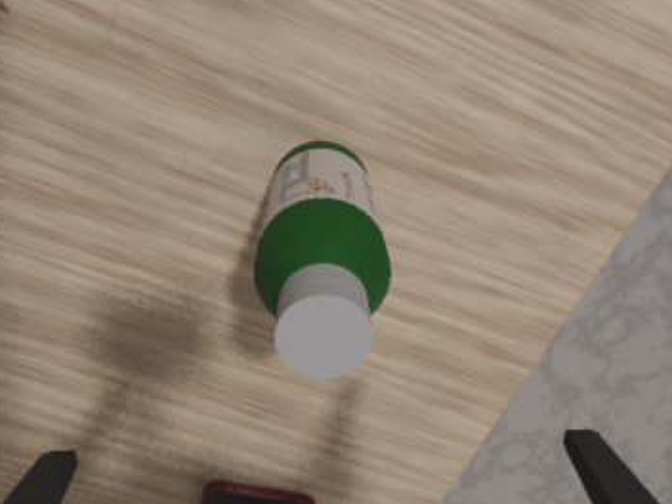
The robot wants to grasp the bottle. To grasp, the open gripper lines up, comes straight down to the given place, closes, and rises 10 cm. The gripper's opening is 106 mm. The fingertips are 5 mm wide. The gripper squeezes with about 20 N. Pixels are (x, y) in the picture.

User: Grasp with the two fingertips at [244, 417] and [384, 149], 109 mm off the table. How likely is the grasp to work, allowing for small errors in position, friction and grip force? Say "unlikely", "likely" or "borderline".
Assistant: borderline
